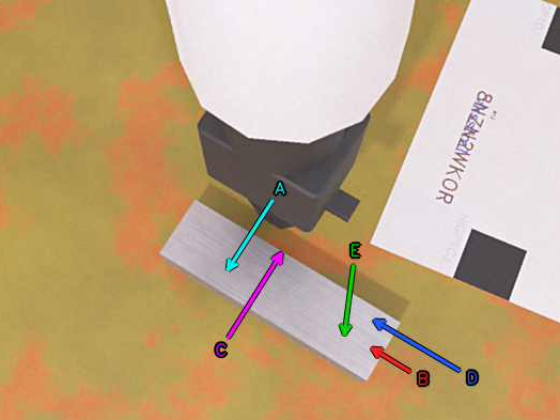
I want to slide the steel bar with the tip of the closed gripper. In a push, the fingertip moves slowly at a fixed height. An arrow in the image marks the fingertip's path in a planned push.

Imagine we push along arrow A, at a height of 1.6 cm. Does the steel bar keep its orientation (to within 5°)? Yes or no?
No
